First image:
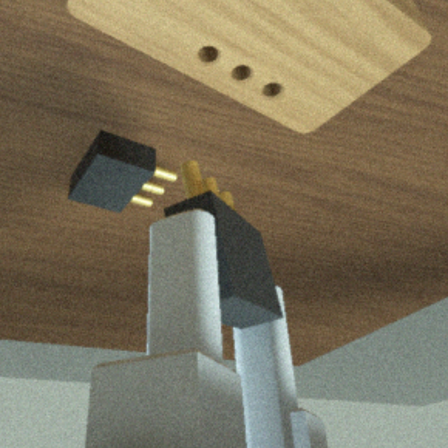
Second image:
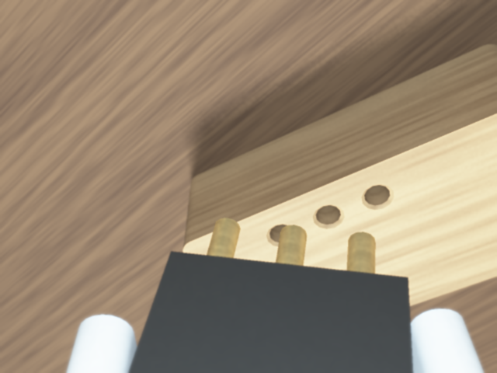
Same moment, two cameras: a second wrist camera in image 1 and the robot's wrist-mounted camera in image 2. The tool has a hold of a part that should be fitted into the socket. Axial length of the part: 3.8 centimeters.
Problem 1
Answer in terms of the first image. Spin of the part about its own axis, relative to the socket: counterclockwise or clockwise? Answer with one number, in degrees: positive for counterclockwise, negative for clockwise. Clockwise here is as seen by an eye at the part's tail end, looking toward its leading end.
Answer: -27.3
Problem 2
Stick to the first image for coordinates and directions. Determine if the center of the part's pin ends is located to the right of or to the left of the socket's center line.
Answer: Left
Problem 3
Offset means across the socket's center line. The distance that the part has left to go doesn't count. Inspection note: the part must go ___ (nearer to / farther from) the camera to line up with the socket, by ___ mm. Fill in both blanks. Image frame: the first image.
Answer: Nearer to, 15.7 mm
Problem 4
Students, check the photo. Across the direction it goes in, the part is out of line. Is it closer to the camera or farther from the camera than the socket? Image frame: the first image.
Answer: Farther
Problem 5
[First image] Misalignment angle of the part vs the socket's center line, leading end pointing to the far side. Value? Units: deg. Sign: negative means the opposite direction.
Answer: -7.7
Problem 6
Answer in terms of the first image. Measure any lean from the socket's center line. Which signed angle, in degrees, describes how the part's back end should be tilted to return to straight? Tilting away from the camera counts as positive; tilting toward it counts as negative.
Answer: -7.7°
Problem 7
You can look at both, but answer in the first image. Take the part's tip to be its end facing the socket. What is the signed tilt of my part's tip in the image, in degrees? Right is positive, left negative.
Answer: -8.0°
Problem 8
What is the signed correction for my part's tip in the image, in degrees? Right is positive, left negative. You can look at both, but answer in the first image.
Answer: 8.0°
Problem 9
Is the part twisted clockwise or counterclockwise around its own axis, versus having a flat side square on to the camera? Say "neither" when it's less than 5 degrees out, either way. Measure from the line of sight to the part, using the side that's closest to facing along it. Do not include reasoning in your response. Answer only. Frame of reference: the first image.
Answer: Counterclockwise
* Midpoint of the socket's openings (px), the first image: (241, 74)
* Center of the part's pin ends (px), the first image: (207, 181)
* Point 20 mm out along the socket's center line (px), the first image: (248, 126)
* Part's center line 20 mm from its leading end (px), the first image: (222, 246)
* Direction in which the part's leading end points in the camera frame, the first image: [-0.16, -0.87, 0.47]
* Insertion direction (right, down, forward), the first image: [-0.01, -0.82, 0.57]
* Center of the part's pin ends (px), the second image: (293, 234)
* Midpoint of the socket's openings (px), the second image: (328, 216)
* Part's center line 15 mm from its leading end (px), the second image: (283, 301)
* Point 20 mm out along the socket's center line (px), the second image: (340, 279)
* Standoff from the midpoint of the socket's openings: 25.2 mm
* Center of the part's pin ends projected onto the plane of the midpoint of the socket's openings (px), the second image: (285, 155)
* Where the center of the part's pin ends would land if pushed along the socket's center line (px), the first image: (203, 116)
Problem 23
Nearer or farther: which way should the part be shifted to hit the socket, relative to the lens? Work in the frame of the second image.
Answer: Farther
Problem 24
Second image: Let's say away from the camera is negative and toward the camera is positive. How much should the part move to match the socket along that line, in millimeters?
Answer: -18.5 mm
